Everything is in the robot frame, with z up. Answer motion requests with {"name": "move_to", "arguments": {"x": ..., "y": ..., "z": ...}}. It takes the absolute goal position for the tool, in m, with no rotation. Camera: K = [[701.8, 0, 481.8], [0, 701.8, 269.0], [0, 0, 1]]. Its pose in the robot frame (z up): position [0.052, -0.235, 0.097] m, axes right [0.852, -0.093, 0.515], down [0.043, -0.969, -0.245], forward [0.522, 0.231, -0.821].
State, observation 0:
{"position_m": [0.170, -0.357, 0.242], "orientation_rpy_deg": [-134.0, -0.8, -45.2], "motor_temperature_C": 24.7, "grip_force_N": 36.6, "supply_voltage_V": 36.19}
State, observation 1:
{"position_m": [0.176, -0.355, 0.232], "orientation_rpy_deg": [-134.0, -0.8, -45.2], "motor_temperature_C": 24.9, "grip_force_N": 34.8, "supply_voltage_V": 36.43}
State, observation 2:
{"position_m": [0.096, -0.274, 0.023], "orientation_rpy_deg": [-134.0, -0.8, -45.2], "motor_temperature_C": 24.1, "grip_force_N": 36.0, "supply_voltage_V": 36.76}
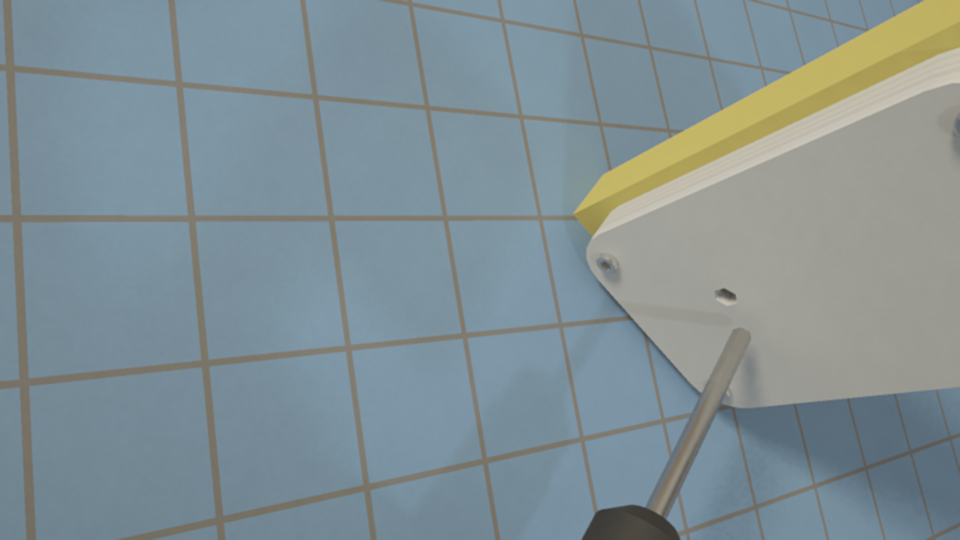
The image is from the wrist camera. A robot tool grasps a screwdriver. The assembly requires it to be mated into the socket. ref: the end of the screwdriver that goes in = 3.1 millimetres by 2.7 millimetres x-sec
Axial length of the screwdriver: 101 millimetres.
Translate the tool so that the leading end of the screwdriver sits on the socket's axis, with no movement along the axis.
{"name": "move_to", "arguments": {"x": 0.092, "y": -0.270, "z": 0.023}}
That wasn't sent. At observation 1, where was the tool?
[0.176, -0.355, 0.232]
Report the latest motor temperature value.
24.1 C
